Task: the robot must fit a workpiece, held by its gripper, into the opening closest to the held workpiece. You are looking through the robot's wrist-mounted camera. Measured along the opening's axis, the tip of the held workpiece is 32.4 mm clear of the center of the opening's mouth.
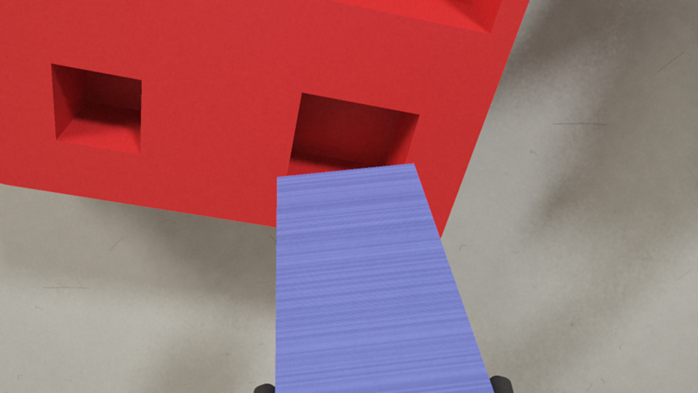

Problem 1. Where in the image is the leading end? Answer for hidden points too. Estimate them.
(349, 224)

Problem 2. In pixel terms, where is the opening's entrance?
(349, 155)

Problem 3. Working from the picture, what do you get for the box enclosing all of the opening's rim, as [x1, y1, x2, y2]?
[283, 92, 419, 210]

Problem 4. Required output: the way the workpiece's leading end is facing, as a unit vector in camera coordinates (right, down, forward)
[-0.09, -0.56, 0.82]

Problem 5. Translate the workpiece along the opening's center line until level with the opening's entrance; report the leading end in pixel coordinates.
(347, 155)

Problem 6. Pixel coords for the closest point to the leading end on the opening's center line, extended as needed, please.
(351, 223)

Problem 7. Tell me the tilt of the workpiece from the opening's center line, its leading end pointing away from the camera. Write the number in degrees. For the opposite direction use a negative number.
-1

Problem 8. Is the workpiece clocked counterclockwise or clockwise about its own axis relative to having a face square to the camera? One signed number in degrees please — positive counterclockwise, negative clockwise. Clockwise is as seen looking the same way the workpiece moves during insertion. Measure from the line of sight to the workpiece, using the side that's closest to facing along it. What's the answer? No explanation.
-4

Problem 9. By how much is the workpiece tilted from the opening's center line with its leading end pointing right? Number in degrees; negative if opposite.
-4

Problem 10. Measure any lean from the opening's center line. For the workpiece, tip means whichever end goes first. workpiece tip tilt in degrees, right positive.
-4

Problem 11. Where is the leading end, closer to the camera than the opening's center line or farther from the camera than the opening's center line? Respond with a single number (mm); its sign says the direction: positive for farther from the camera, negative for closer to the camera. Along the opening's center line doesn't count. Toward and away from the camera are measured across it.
0.1

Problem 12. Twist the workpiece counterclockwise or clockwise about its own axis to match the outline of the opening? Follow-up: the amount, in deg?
15° clockwise

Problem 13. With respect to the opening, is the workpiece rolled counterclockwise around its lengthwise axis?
yes
